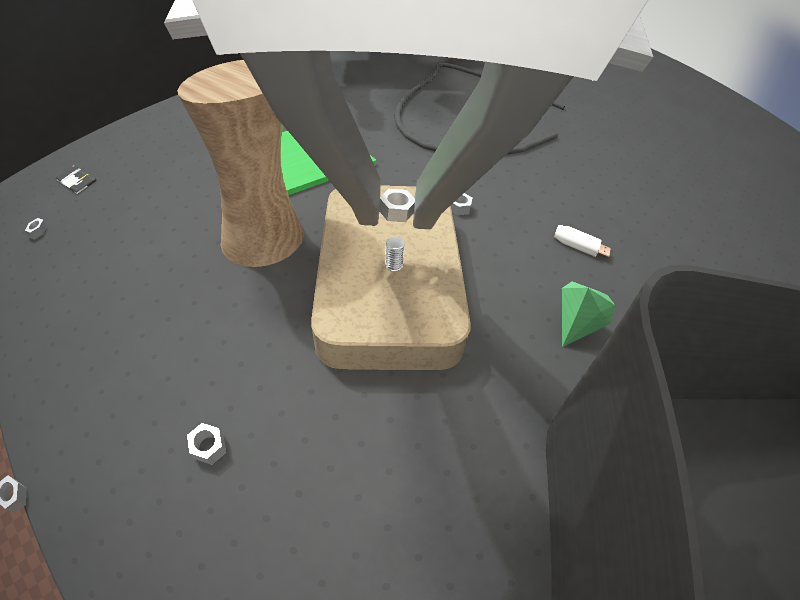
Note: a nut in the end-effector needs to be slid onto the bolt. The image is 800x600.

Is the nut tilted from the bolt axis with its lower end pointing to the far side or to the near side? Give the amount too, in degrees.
Far side, 1°
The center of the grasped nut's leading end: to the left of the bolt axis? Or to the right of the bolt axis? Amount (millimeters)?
Left, 0.6 mm
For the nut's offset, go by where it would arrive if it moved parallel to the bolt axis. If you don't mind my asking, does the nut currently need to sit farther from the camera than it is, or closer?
closer
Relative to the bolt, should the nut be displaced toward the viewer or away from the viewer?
Toward the viewer
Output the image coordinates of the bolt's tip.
(395, 242)
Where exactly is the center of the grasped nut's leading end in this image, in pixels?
(396, 211)
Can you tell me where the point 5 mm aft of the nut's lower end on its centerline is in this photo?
(397, 202)
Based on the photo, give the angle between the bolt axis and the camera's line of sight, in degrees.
48°
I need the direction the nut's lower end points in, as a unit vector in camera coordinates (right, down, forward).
[-0.11, 0.63, 0.77]
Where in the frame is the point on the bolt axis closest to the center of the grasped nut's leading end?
(396, 221)
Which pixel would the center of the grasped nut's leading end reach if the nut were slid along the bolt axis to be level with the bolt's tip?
(394, 232)
